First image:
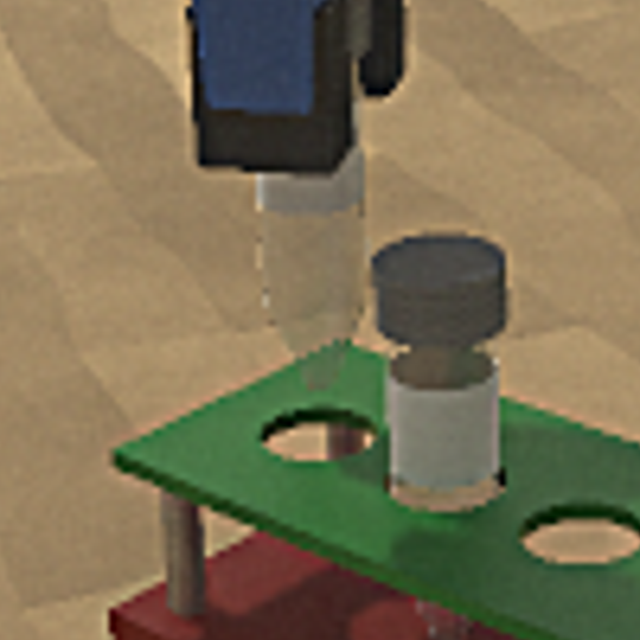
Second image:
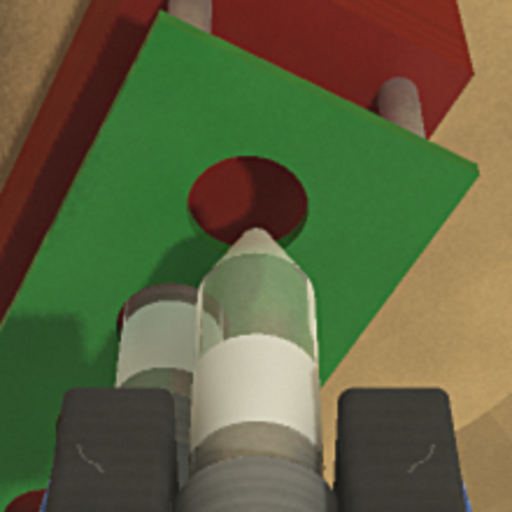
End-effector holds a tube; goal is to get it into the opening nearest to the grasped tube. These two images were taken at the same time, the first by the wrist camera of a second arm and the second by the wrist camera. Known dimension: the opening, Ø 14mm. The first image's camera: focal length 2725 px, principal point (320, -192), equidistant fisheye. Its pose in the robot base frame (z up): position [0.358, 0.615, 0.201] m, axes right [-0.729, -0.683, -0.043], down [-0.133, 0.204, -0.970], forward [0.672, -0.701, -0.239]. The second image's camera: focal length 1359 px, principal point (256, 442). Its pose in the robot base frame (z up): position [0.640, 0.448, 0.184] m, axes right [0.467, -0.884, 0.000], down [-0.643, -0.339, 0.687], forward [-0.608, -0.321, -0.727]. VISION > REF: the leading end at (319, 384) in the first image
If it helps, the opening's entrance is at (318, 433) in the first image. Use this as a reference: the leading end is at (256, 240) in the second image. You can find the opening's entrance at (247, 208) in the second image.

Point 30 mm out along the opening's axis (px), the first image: (307, 201)
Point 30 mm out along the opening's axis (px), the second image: (246, 379)
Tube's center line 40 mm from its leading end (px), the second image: (256, 497)
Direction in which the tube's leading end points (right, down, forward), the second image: [0.00, -0.69, 0.73]
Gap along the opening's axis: 6.0 mm
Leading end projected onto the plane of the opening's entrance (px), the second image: (256, 209)
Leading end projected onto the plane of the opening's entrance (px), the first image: (322, 430)
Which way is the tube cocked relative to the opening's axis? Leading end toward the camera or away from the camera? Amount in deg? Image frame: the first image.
0°
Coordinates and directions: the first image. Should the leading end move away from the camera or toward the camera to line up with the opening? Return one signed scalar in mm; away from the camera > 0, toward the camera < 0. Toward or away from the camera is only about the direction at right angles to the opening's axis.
-0.9
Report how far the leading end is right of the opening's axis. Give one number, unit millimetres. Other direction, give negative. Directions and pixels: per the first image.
0.4
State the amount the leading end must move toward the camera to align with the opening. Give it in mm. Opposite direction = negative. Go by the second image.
0.1
